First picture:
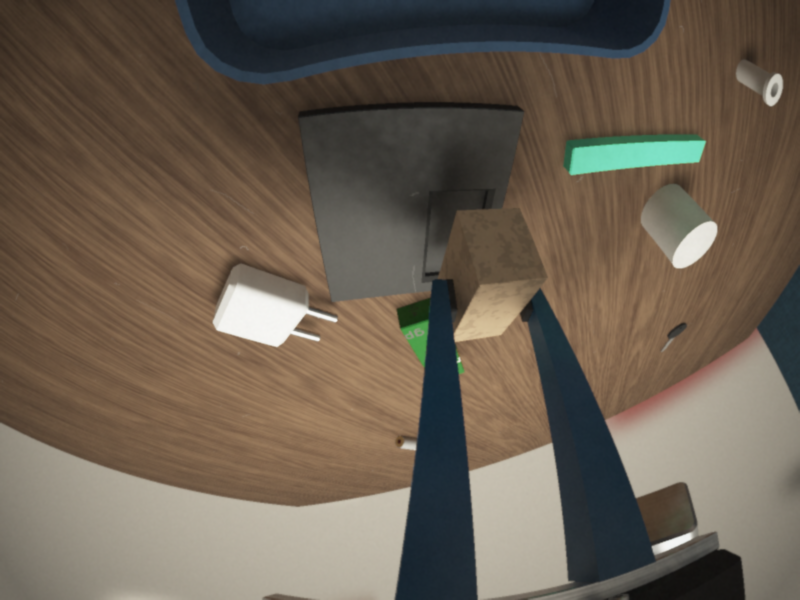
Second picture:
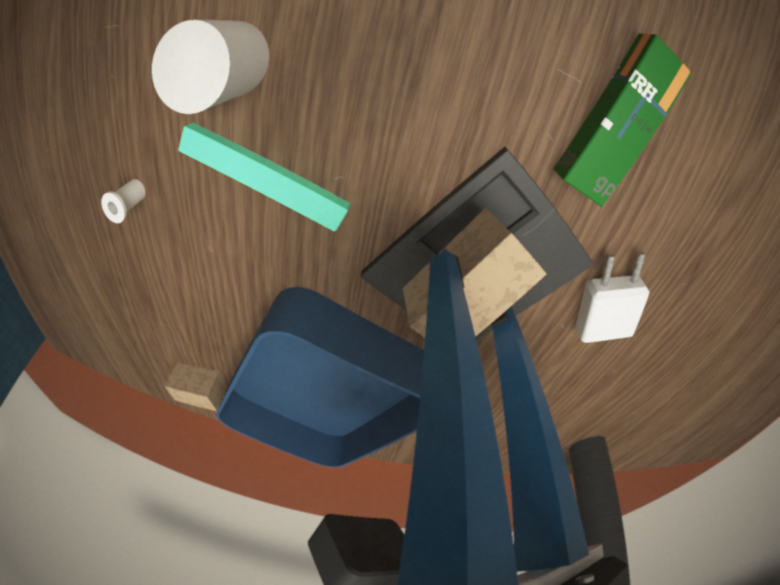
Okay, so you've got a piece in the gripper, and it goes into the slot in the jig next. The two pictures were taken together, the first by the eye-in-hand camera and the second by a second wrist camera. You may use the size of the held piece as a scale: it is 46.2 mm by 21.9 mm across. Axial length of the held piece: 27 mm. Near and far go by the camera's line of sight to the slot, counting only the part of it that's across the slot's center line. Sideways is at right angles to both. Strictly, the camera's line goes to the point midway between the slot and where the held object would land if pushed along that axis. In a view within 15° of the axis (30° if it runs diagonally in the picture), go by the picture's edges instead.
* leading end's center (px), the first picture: [473, 249]
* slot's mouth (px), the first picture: [455, 239]
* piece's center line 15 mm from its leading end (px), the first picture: [483, 284]
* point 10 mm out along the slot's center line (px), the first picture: [462, 255]
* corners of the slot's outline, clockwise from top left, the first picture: [433, 195], [490, 192], [471, 275], [425, 279]
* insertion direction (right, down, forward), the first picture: [-0.16, -0.77, 0.62]
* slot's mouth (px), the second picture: [477, 228]
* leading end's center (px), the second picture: [461, 265]
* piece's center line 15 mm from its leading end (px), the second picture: [470, 283]
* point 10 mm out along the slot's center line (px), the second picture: [480, 240]
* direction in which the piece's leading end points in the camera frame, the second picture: [-0.06, -0.51, 0.86]
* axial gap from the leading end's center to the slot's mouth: 18.0 mm
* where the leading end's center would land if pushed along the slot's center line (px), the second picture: [458, 241]
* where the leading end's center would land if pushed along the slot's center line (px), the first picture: [459, 219]
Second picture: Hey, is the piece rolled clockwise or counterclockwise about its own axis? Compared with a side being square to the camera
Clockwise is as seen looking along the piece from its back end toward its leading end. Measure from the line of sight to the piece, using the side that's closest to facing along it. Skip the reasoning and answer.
counterclockwise
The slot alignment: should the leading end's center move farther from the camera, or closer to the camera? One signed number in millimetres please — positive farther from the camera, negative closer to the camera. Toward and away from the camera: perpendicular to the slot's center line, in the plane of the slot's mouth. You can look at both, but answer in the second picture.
-5.2
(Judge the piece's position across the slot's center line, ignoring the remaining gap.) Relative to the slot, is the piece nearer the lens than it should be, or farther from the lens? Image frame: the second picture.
Farther
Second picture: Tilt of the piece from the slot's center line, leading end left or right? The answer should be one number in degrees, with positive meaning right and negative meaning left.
-11
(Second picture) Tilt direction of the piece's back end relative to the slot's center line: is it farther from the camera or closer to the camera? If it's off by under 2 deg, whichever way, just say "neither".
closer
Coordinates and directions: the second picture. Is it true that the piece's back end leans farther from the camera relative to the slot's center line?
no
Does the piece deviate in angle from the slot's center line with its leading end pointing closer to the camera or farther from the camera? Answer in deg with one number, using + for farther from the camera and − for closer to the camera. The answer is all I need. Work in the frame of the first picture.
-12
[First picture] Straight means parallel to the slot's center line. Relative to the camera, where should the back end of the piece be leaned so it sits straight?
Toward the camera
